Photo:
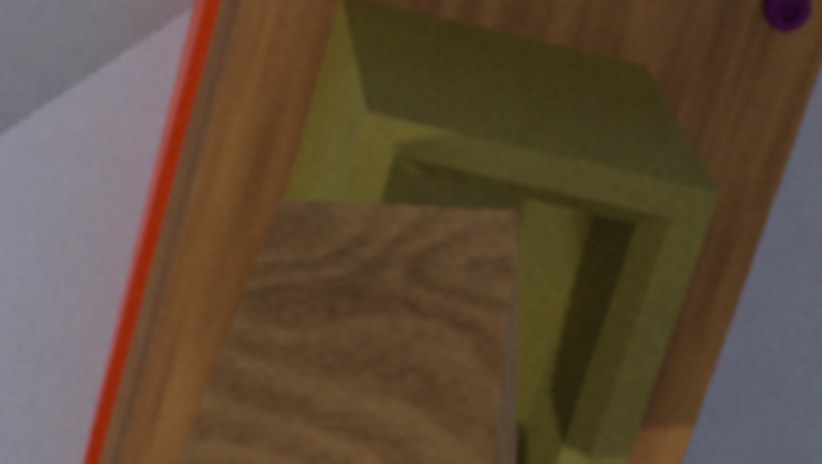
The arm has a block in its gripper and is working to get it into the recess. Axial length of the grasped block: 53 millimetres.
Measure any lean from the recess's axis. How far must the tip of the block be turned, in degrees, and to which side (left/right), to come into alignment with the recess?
10 degrees, left
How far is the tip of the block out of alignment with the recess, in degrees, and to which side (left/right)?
10 degrees, right
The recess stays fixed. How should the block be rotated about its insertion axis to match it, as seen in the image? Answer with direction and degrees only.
clockwise 15 degrees
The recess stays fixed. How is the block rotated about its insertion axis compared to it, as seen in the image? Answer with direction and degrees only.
counterclockwise 15 degrees
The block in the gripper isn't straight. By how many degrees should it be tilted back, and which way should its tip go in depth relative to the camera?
5°, tip toward the camera
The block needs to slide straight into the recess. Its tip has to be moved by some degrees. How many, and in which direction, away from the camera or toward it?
5 degrees, toward the camera.
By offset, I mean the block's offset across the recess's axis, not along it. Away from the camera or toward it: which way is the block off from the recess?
toward
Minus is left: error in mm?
-6 mm
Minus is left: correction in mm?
6 mm
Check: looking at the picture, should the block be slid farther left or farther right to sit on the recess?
Farther right
